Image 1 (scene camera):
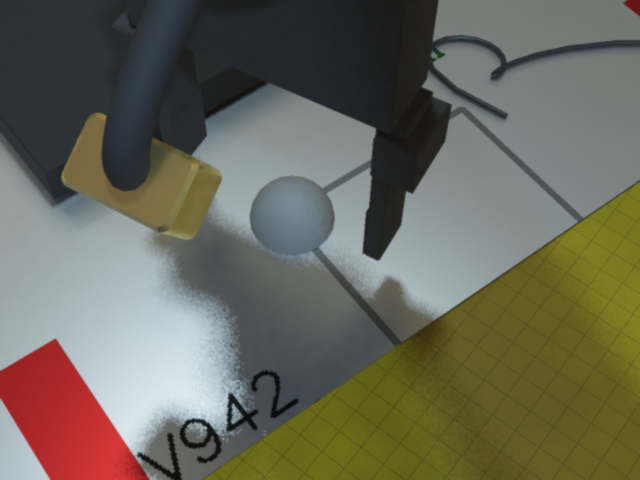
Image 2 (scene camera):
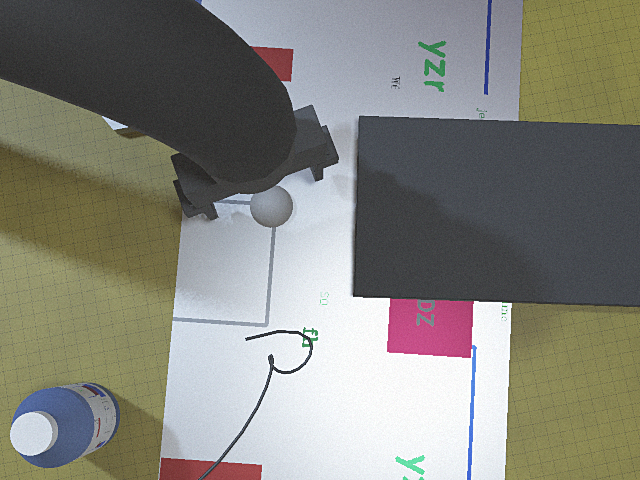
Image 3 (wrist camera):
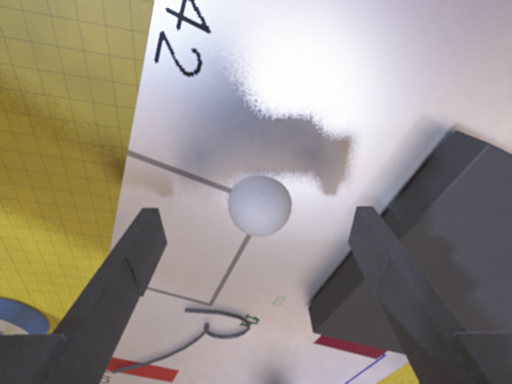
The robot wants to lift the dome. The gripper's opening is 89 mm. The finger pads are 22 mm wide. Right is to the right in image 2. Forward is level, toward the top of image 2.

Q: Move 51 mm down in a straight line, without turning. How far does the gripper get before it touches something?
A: About 36 mm
